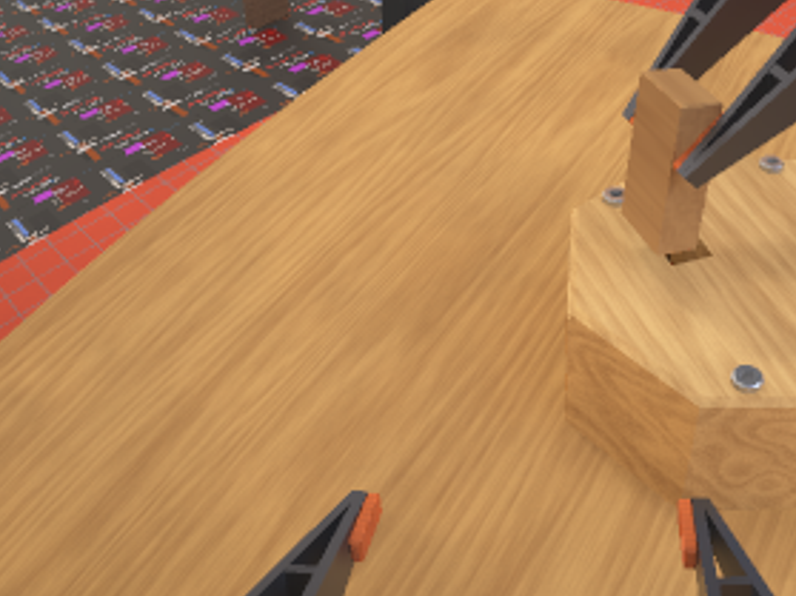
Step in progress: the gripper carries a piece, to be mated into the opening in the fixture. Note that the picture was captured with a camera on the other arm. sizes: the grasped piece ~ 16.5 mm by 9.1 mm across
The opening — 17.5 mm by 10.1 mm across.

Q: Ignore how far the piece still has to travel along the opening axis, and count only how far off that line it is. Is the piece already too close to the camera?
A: Yes

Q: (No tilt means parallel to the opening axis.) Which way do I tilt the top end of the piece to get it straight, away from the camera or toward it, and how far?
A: Toward the camera, 6 degrees

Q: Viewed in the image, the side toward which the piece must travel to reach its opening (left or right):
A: Right

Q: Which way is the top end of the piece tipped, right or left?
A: It's tipped right.

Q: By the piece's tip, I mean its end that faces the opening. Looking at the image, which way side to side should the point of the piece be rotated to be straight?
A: Right

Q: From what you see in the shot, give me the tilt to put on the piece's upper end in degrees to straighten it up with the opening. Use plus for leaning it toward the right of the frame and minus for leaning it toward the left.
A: -2°
